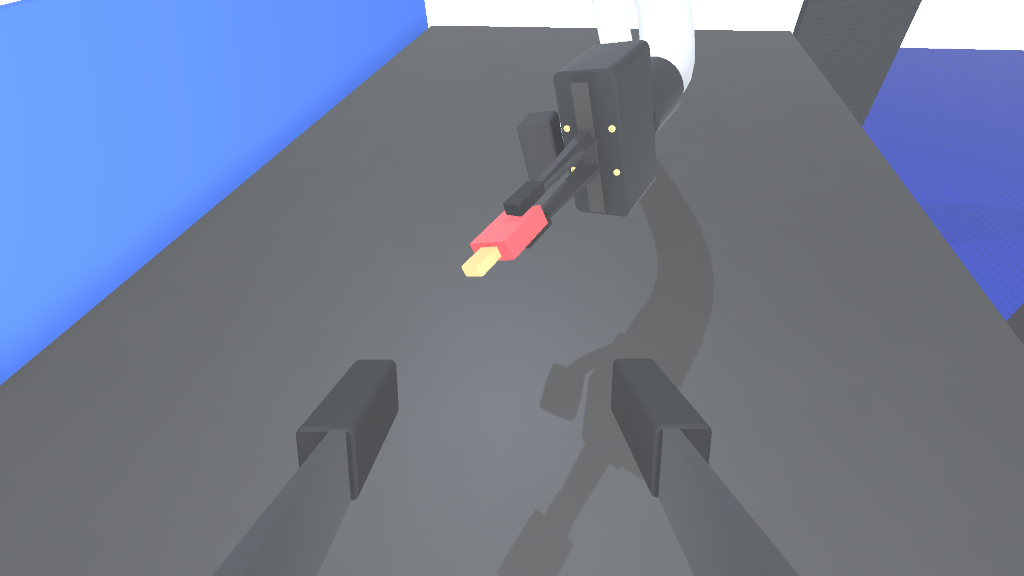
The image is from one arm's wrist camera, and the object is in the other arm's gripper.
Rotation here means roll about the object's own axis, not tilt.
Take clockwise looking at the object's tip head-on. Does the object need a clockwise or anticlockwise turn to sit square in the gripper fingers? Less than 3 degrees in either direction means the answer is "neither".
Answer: clockwise

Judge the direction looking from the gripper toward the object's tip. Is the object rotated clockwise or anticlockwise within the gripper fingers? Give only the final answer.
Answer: clockwise
